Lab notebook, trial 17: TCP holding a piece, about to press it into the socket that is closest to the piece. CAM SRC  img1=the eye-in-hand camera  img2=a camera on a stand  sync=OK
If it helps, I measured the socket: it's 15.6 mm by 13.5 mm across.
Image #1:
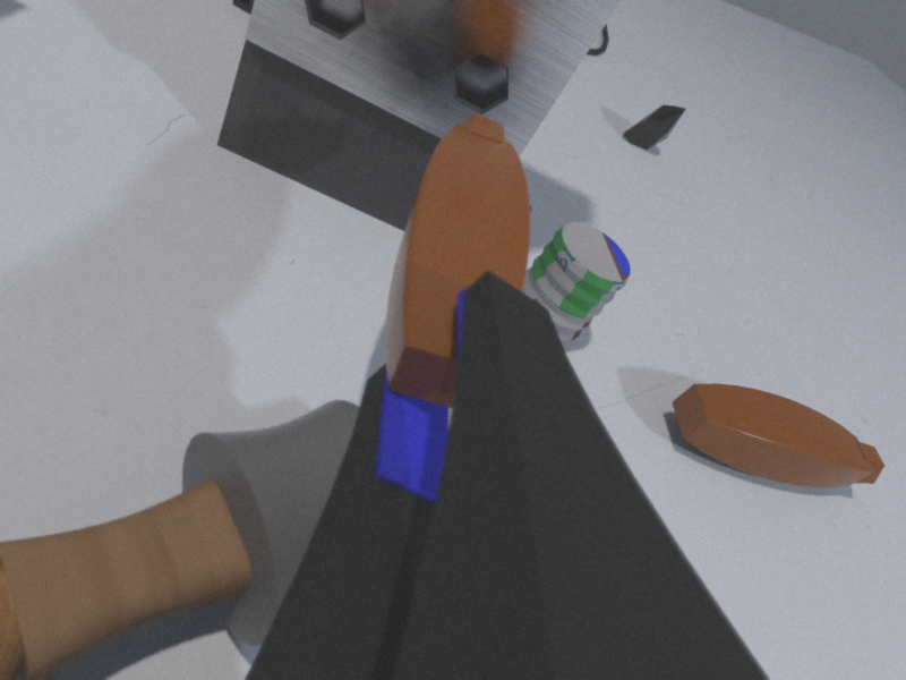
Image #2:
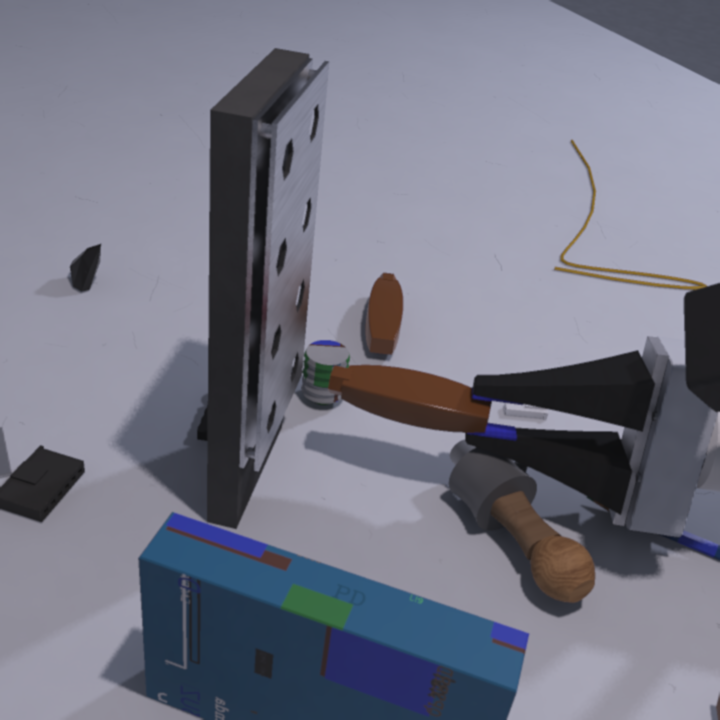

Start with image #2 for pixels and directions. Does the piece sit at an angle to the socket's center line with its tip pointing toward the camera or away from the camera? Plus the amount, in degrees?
Away, 1°
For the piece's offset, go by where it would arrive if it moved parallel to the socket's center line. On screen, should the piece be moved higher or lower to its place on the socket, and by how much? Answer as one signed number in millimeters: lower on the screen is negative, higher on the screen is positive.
+1.8 mm
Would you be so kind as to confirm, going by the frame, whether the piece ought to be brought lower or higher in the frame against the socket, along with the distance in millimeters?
Higher, 1.8 mm
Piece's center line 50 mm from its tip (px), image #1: (459, 261)
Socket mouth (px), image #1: (480, 84)
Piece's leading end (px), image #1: (479, 140)
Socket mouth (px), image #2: (294, 367)
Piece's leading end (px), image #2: (331, 379)
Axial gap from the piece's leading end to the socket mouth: 19.1 mm
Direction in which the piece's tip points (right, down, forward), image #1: [0.11, -0.69, 0.72]
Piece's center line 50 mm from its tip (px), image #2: (426, 400)
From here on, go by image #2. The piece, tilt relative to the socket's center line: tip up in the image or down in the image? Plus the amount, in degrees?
Up, 1°
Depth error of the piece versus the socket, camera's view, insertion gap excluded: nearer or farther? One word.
farther
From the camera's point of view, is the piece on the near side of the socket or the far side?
The far side.
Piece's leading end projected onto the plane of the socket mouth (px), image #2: (295, 371)
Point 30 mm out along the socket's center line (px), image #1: (473, 139)
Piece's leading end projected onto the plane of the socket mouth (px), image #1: (483, 106)
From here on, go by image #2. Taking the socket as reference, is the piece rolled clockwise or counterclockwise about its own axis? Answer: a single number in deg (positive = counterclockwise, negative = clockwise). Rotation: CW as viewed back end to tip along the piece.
+9
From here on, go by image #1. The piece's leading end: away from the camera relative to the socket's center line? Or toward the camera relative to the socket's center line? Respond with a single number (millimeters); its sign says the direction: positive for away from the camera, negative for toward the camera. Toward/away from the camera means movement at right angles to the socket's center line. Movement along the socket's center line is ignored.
+5.9
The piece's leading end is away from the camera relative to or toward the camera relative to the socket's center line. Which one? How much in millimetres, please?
Away, 5.9 mm
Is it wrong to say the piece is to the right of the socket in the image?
No
